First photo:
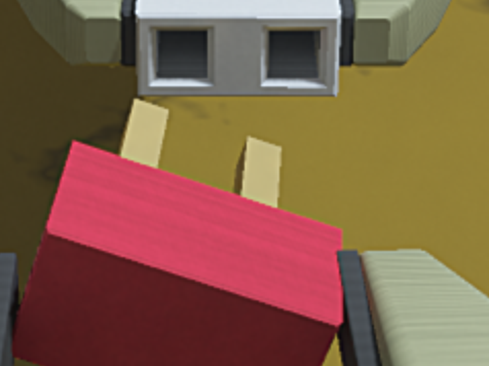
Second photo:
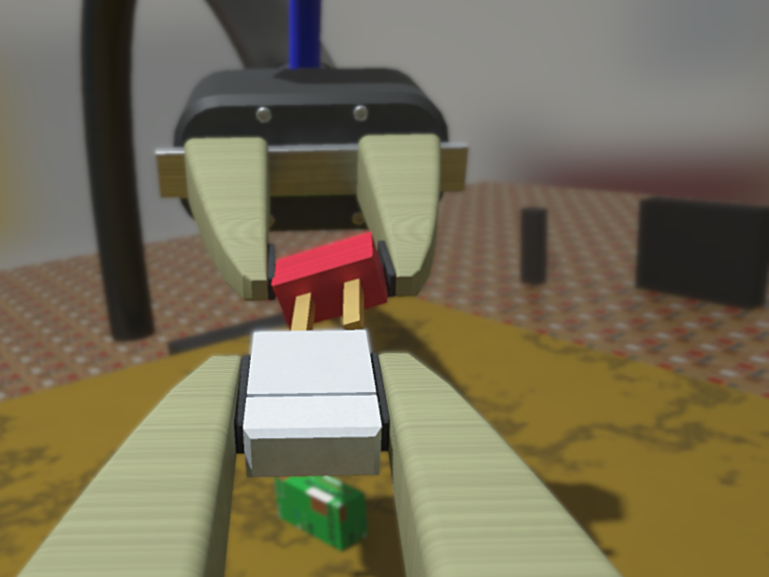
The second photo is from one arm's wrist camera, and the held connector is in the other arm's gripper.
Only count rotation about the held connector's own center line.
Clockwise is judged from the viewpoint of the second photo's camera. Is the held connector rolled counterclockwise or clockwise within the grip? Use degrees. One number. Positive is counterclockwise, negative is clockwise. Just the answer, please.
18
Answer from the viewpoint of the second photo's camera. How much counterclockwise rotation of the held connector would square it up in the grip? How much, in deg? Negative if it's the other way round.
-18
